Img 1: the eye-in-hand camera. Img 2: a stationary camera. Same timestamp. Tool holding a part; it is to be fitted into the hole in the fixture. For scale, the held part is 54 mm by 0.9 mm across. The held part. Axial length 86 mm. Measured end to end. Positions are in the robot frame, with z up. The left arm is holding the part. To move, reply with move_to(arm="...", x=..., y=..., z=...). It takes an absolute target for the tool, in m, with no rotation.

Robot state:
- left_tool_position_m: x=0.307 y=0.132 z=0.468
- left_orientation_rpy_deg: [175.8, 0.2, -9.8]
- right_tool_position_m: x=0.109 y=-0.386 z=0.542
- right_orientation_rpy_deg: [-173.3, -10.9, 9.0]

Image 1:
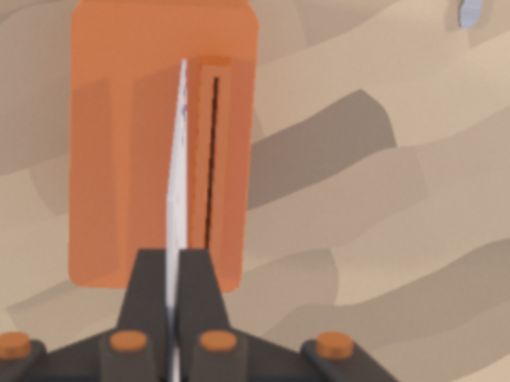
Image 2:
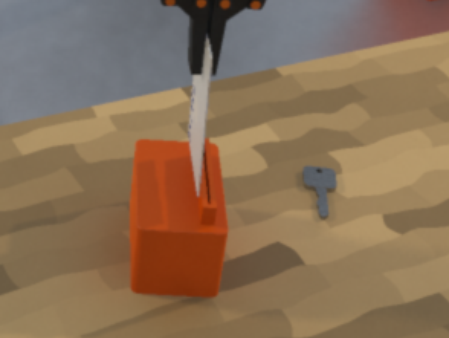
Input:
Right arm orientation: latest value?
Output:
[-173.3, -10.9, 9.0]
